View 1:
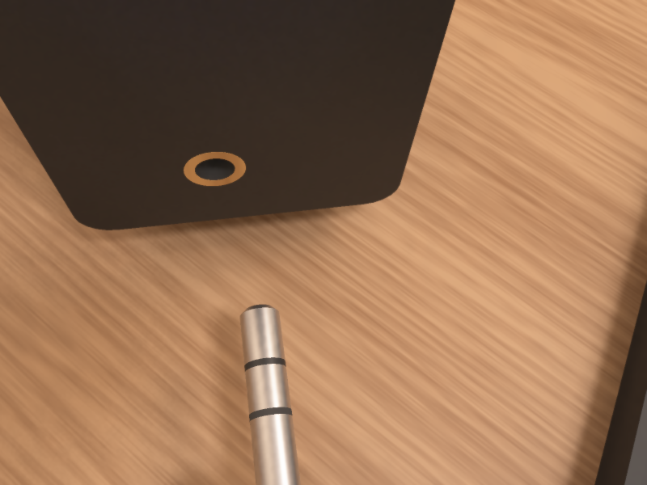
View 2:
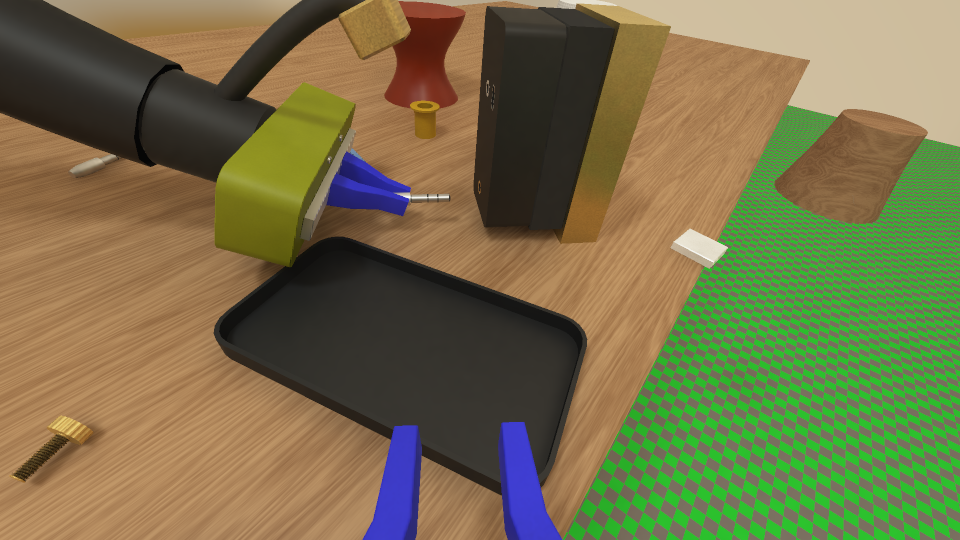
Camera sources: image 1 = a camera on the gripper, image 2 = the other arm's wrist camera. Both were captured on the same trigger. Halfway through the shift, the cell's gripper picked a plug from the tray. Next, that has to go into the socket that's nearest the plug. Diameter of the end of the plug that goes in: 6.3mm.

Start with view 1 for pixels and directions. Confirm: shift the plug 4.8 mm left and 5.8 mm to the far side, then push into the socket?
Not yet. That move goes the wrong way. Move the plug 4.8 mm left and 5.8 mm to the near side. Then slide it straight in.
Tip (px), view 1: x=258, y=309
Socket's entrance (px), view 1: x=215, y=169
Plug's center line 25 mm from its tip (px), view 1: x=276, y=471
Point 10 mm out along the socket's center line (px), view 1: x=219, y=221
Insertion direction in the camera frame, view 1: [-0.15, -0.89, 0.43]
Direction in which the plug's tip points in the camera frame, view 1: [-0.15, -0.89, 0.43]
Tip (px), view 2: x=450, y=197
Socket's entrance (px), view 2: x=479, y=187
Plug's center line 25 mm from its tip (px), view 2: x=417, y=198
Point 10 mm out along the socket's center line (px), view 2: x=466, y=187
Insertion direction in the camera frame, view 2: [0.98, -0.06, 0.17]
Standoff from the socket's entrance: 23.4 mm
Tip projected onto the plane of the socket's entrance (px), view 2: x=479, y=197
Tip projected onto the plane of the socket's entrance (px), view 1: x=245, y=185
